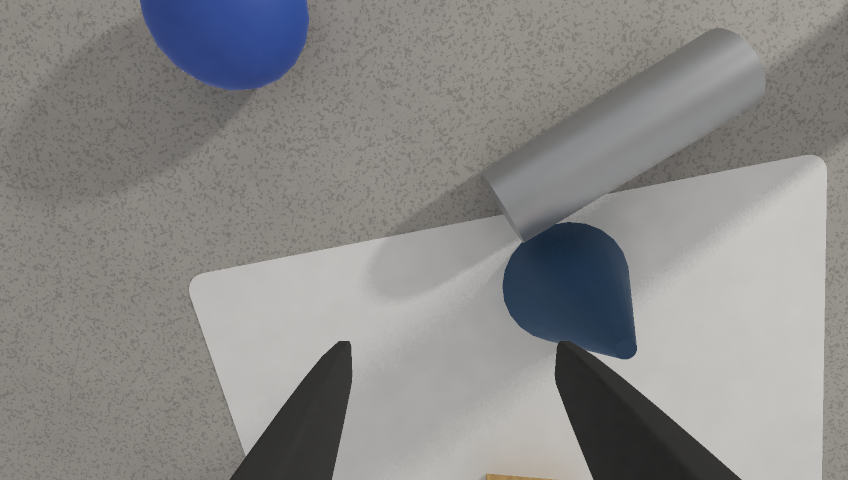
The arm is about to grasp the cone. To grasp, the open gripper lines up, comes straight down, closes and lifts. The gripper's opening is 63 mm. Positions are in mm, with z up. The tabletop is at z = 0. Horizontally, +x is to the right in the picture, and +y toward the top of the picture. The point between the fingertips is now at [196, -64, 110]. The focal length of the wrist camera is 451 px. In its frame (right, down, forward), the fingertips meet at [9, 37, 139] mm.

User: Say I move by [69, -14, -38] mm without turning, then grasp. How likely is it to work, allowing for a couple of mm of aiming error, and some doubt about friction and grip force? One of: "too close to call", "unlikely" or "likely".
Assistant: likely
